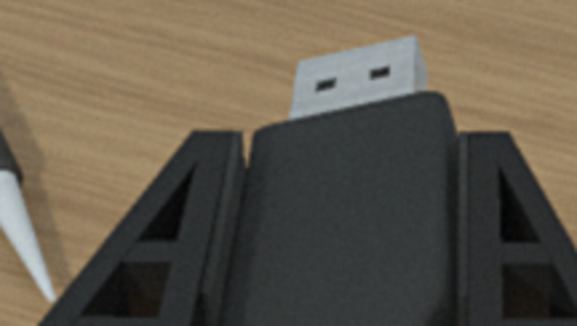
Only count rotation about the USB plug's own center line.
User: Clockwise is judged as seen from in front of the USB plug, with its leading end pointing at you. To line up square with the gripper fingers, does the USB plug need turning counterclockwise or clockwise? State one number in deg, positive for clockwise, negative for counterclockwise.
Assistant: -15
